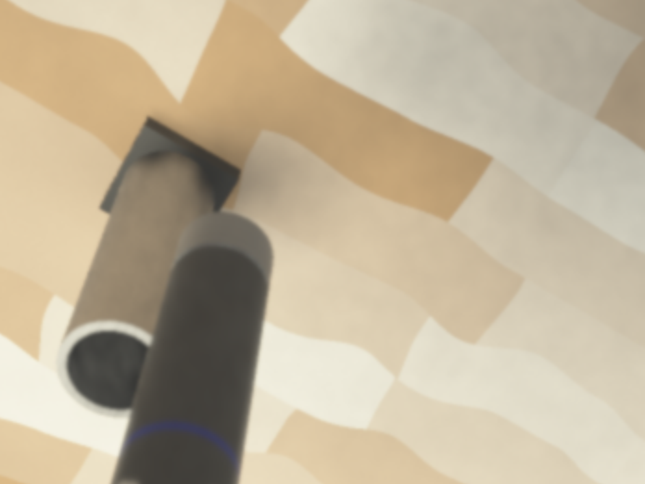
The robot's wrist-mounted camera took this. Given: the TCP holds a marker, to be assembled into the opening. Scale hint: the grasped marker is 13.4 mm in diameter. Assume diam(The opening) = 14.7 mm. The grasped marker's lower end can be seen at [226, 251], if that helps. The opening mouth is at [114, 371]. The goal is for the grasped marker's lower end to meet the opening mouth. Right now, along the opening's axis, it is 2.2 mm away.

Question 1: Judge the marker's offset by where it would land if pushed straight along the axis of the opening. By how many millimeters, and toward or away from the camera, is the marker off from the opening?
26.3 mm toward the camera.
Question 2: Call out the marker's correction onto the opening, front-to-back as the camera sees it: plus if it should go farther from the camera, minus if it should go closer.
+26.3 mm
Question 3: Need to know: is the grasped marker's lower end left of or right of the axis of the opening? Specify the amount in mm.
right, 11.3 mm
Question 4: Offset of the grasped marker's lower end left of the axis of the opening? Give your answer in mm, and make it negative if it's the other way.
-11.3
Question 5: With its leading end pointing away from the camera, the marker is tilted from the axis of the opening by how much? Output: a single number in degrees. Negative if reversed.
-2
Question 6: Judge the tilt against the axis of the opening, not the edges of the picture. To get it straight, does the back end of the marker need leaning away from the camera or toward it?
Toward the camera
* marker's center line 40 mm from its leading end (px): [189, 423]
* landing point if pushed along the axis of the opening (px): [228, 244]
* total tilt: 2°
